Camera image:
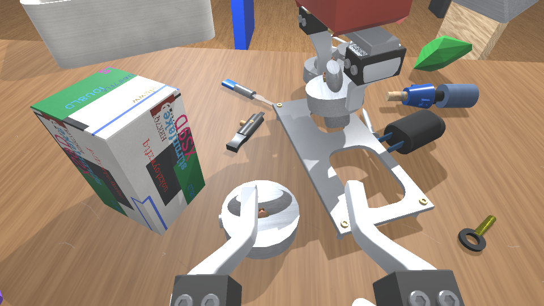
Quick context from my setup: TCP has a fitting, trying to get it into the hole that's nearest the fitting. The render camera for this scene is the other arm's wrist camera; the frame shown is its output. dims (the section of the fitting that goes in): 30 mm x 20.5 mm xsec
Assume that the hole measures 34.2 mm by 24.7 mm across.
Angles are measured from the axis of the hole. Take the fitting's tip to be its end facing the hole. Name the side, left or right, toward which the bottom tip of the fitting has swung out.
right
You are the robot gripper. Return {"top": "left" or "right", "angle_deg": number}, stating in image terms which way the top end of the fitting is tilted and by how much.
{"top": "left", "angle_deg": 13}
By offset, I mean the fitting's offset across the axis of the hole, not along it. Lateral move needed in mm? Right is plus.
-7.3 mm
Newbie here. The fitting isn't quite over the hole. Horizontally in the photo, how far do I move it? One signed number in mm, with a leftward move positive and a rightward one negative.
+7.3 mm
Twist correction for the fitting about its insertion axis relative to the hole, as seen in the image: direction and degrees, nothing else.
counterclockwise 20°
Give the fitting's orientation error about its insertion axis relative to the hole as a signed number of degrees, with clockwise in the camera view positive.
20°
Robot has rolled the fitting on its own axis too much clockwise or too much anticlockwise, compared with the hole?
clockwise
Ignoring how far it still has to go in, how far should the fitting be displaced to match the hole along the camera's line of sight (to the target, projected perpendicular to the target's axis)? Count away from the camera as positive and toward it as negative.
+6.5 mm
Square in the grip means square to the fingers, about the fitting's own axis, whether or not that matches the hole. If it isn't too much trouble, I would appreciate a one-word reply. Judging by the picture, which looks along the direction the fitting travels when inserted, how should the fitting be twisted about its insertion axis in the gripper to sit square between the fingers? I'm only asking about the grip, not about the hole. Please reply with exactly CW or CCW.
CCW
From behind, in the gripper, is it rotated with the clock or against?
with
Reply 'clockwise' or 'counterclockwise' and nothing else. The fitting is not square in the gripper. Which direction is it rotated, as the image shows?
clockwise
